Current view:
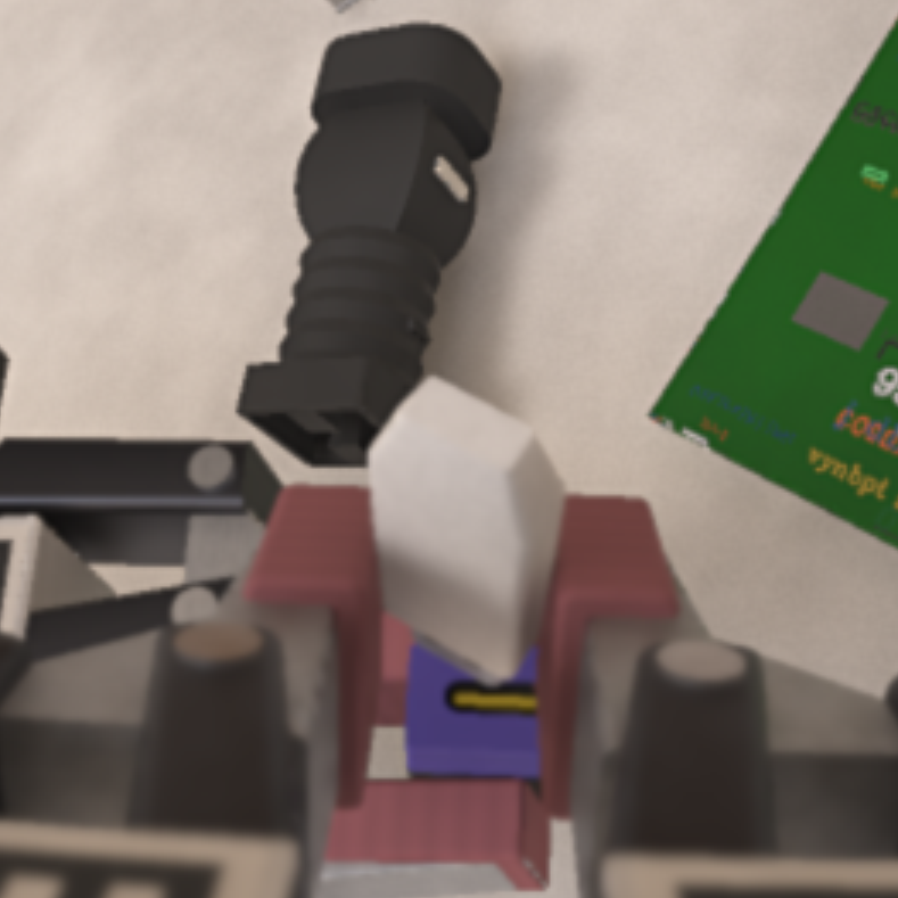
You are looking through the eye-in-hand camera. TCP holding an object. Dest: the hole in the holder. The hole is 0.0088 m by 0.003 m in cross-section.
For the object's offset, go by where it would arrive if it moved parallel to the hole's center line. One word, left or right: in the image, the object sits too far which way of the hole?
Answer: left

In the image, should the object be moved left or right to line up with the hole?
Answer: Right

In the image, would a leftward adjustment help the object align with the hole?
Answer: No

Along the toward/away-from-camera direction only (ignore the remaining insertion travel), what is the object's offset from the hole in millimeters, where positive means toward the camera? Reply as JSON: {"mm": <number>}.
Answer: {"mm": -0.7}

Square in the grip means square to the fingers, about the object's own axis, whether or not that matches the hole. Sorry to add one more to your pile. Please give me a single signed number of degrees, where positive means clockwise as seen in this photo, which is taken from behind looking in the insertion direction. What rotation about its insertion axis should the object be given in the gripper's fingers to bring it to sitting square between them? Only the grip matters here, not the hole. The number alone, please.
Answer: -29

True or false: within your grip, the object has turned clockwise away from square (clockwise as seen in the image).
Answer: True

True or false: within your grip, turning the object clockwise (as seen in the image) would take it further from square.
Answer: True

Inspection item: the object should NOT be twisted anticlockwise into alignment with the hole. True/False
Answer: False

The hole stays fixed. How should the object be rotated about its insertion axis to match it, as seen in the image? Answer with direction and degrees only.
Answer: counterclockwise 29 degrees
